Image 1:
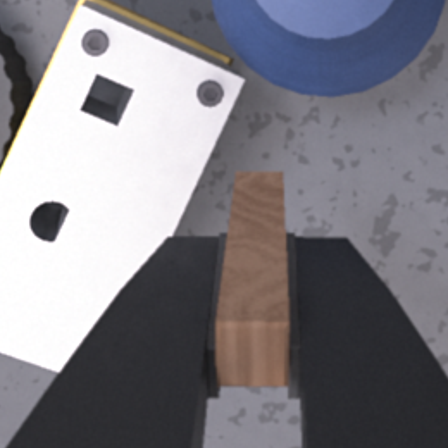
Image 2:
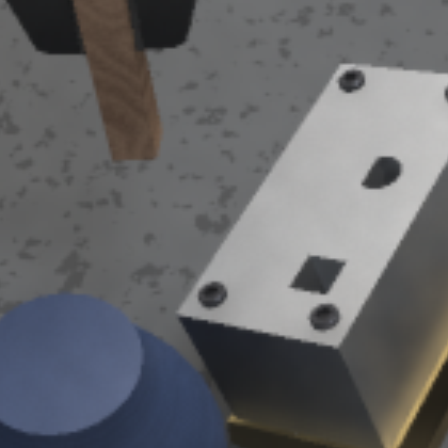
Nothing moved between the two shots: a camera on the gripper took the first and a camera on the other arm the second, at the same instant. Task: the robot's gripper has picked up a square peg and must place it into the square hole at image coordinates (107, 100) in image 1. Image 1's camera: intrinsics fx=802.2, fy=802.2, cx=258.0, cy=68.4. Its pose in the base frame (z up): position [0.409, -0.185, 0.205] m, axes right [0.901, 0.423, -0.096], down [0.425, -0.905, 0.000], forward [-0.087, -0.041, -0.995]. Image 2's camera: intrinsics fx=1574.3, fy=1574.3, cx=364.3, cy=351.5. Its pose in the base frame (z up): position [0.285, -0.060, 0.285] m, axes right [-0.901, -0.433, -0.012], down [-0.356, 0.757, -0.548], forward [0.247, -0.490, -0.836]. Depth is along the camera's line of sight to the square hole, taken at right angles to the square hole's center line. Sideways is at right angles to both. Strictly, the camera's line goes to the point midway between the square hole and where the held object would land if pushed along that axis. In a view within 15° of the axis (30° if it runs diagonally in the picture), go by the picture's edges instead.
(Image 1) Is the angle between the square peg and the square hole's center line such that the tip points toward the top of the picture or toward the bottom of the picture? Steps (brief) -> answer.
Tip at [259, 192]
50 mm back along its center line: [252, 355]
If it were straight, that would be at [338, 315]
The difference has a component of 37.3 px toward the bottom of the picture
At about 8.4 px/mm, that's 37.3 / 8.4 = 4.4 mm
Its back end leans asin(4.4 / 50) = 5° that way, so its tip points toward the top of the picture
Answer: Up

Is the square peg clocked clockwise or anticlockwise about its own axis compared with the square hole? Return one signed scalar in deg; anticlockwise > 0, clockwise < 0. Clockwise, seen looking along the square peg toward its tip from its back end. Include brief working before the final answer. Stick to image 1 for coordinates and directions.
Across its tip, its midline runs from [238, 192] to [280, 192]
Matched to the square hole, that would run from [241, 183] to [278, 201]
So it's rolled about 26° anticlockwise
Answer: 26

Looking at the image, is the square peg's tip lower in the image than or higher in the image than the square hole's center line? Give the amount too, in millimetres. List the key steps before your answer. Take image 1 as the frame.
Tip at [259, 192], square hole at [107, 100]
Gap along the axis ≈ 28.1 mm
Pushed straight in, it lands at [235, 155]
Its miss has a component of 59.4 px toward the bottom of the picture
Scale that way ≈ 4.81 px/mm
Offset = 59.4 / 4.81 = 12.3 mm
Answer: 12.3 mm lower

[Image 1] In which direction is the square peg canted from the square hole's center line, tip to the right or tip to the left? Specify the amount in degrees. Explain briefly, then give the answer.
Tip at [259, 192]
50 mm back along its center line: [252, 355]
If it were straight, that would be at [338, 315]
The difference has a component of 84.0 px to the left
At about 8.67 px/mm, that's 84.0 / 8.67 = 9.7 mm
Its back end leans asin(9.7 / 50) = 11° that way, so its tip points to the right
Answer: 11° right

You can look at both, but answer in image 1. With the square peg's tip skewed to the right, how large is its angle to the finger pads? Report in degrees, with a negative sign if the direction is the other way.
0

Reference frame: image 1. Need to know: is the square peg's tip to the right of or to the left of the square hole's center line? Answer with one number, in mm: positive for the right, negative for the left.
25.9

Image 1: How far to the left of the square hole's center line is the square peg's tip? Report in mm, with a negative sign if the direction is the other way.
-25.9

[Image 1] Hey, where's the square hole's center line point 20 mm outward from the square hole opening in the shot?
[106, 118]

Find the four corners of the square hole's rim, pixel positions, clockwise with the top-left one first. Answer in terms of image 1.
[96, 72], [135, 89], [117, 127], [78, 110]

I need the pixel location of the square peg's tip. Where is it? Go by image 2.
[138, 148]

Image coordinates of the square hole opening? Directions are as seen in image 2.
[317, 274]

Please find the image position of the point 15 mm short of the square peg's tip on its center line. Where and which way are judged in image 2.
[122, 79]

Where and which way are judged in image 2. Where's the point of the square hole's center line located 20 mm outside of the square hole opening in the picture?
[283, 199]

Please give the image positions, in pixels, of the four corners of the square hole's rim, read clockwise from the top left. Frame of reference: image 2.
[309, 255], [346, 261], [326, 294], [288, 287]

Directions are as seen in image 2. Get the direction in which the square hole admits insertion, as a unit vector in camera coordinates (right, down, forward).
[0.28, 0.63, 0.72]

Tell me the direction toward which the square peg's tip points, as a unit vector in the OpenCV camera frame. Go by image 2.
[0.09, 0.71, 0.69]

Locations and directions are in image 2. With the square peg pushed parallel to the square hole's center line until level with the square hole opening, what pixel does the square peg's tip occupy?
[193, 252]

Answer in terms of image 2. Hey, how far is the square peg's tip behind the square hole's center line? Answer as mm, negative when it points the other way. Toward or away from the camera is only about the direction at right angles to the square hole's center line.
21.3
